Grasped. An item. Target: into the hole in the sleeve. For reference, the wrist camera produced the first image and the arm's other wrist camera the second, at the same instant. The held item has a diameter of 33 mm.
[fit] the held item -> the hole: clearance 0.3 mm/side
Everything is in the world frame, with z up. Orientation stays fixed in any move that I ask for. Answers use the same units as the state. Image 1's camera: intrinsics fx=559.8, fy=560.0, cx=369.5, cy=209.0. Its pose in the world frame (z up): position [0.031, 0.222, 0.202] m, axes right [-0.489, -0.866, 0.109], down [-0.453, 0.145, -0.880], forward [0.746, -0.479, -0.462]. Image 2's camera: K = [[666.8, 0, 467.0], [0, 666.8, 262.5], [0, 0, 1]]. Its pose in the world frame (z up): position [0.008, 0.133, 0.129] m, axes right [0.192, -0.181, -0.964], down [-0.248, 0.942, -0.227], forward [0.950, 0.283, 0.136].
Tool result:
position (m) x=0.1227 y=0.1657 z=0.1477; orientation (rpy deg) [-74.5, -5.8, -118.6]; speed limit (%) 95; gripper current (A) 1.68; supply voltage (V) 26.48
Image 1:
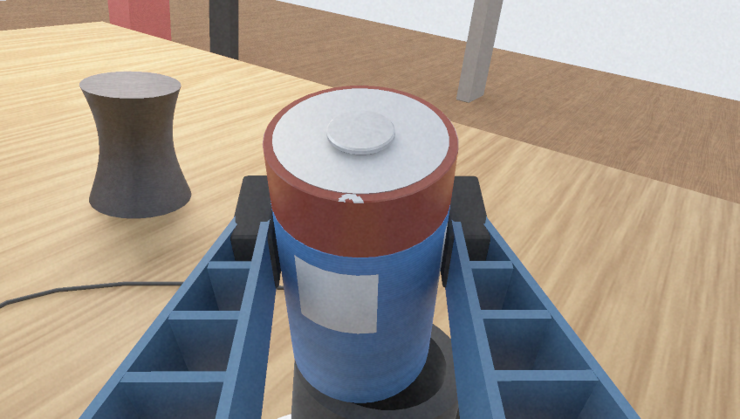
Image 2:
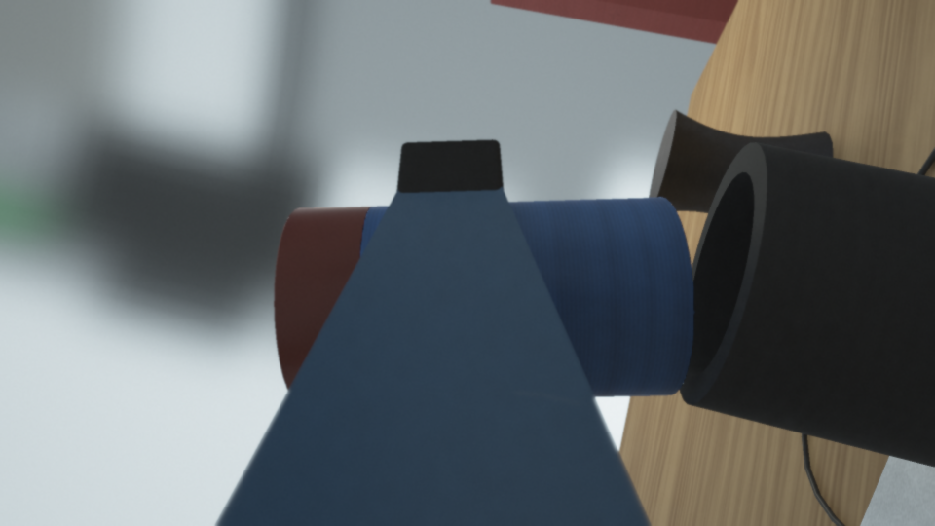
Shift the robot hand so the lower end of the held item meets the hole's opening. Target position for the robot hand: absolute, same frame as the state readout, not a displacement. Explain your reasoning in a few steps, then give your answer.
Now at x=0.1227 y=0.1657 z=0.1477
Move by x=-0.0012 y=-0.0058 z=-0.0068
x: 0.1227 - 0.0012 = 0.1215
y: 0.1657 - 0.0058 = 0.1599
z: 0.1477 - 0.0068 = 0.1409
=> x=0.1215 y=0.1599 z=0.1409

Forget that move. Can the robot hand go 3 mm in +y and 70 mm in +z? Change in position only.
x=0.0000 y=0.0030 z=0.0700
